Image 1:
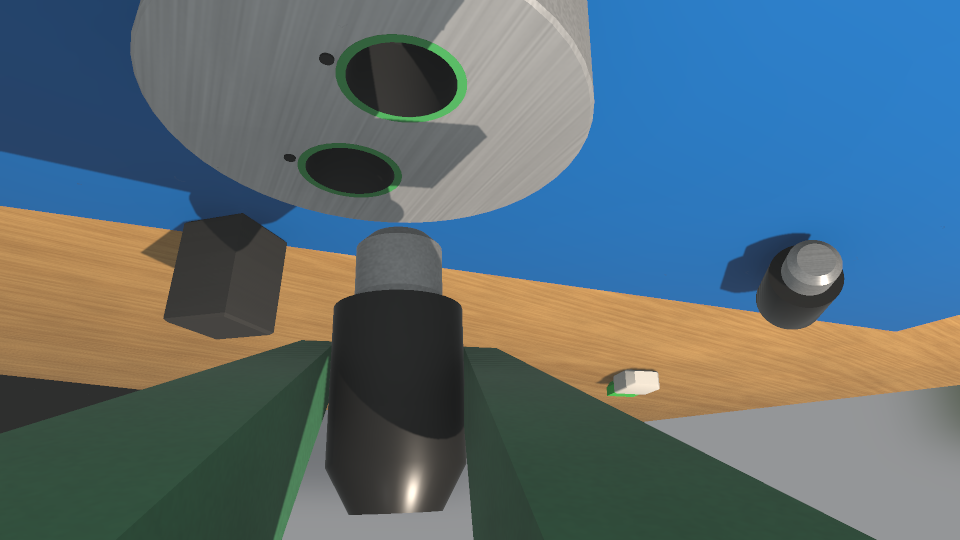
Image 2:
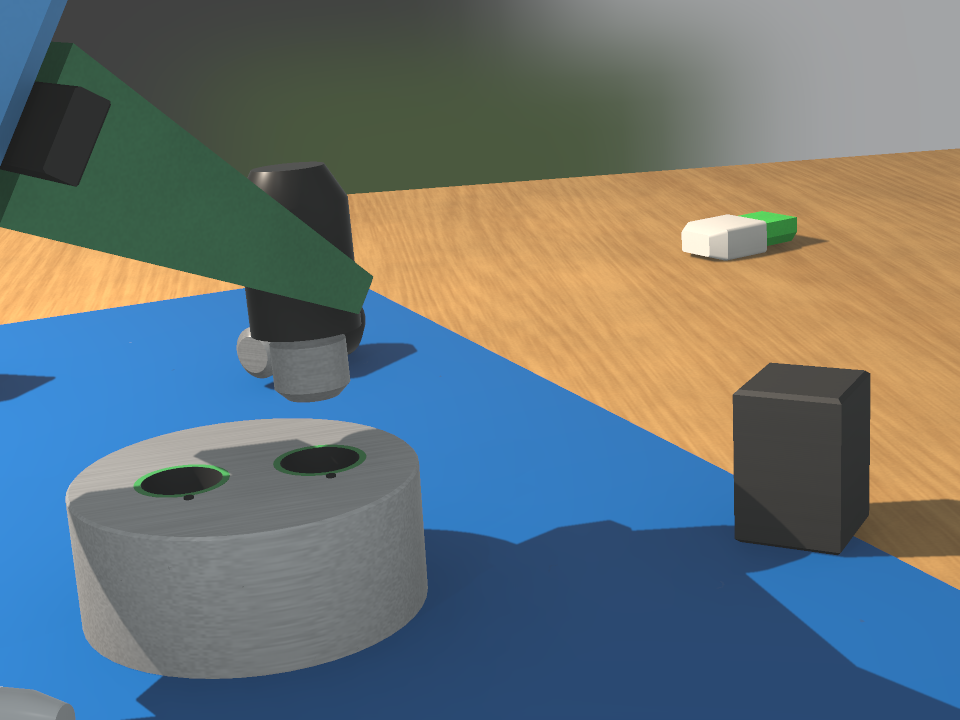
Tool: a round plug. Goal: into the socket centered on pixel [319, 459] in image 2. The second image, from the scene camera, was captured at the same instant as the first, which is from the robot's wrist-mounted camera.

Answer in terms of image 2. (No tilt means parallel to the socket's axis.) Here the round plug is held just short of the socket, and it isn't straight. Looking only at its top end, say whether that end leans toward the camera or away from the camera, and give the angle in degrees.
Away from the camera, 3°
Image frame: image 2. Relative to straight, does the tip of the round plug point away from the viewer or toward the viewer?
toward
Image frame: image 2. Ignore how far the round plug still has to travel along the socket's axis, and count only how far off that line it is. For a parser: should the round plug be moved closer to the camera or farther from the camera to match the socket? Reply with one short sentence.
It should be moved closer to the camera.
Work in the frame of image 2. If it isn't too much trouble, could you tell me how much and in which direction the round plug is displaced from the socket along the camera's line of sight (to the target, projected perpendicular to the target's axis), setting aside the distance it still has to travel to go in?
11 mm away from the camera
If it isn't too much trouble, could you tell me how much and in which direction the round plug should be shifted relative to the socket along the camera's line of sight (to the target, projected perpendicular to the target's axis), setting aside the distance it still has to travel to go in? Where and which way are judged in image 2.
11 mm toward the camera
